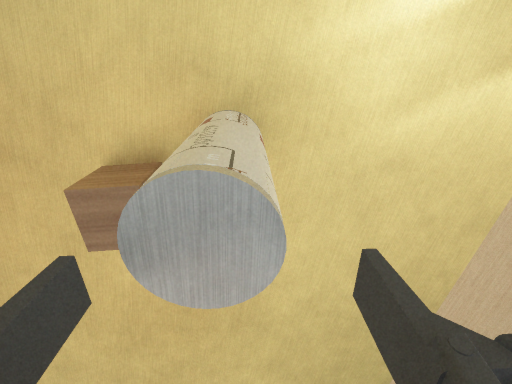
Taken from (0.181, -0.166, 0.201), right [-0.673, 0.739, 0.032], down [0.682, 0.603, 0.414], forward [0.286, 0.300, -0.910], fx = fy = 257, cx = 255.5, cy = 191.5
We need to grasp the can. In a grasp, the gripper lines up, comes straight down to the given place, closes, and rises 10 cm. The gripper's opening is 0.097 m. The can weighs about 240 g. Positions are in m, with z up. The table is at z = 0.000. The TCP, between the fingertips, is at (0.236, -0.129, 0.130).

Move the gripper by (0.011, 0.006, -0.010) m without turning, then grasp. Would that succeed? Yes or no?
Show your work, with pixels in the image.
Open fingertips: (98, 285) and (336, 278)
Their height above the table: 0.120 m
Way in: clear.
The fingers overlap it by 0.014 m from their tips.
They meet a corner or a slope.
That's too steep for friction to hold.
Answer: No

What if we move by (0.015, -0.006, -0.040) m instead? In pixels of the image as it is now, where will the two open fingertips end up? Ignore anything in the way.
(104, 234) and (296, 230)
